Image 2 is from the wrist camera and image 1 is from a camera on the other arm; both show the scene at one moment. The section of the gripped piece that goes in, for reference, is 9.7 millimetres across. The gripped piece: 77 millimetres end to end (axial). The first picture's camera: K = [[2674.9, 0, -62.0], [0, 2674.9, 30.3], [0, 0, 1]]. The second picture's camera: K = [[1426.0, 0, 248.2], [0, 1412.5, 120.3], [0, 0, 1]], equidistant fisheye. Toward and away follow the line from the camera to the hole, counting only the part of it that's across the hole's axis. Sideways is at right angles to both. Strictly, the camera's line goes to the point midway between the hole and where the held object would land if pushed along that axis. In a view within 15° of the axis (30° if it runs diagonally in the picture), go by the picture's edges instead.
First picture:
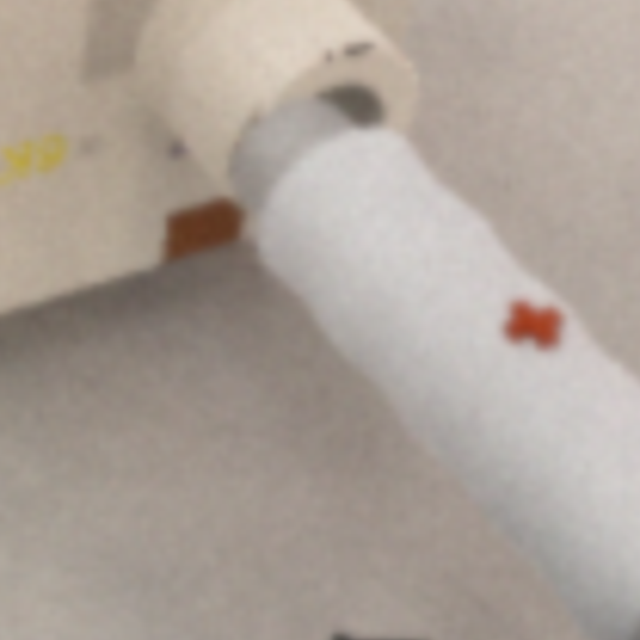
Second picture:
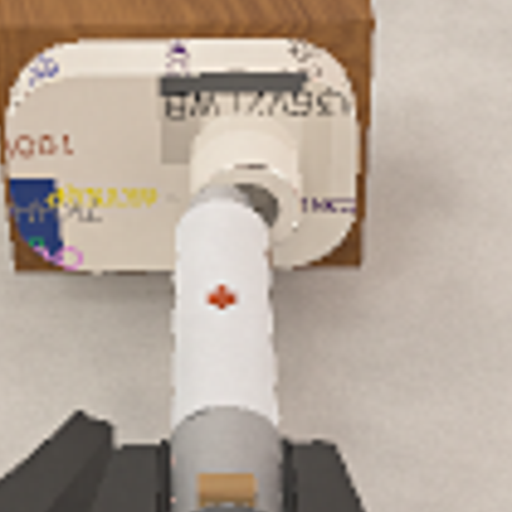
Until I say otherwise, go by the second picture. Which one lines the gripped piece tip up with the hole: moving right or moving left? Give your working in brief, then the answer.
Tip at (220, 209), hole at (246, 210)
Gap along the axis ≈ 0.1 mm
Pushed straight in, it lands at (220, 209)
Its miss has a component of 25.5 px left
Scale that way ≈ 6.7 px/mm
Offset = 25.5 / 6.7 = 3.8 mm
So: Right
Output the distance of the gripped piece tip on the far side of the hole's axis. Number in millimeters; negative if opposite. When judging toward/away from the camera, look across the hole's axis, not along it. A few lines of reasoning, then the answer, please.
The second picture: tip at (220, 209), hole at (246, 210)
The first picture: tip at (285, 148), hole at (327, 138)
Let g be the gap along the axis, d the offset away from the second picture's camera, and s the offset to the right in the second picture
s ≈ -3.8 mm
In the second picture it looks -0.3 mm out along the axis: 0.6 g + 0.8 d + 0.01 s = -0.3
In the first picture it looks -2.7 mm across the axis (right is positive): -0.62 d + 0.78 s = -2.7
Solving: g = 0.1 mm, d = -0.4 mm
So: -0.4
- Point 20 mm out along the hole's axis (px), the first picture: (484, 306)
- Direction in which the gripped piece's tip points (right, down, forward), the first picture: [-0.44, -0.55, 0.71]
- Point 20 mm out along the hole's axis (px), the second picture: (250, 296)
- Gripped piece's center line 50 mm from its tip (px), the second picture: (225, 451)
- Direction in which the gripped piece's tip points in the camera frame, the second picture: [-0.03, -0.54, 0.84]
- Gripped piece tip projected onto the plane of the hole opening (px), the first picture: (284, 147)
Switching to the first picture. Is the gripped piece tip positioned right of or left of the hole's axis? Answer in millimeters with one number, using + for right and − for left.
-2.8
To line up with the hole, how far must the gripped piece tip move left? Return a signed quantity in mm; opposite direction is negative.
-2.8
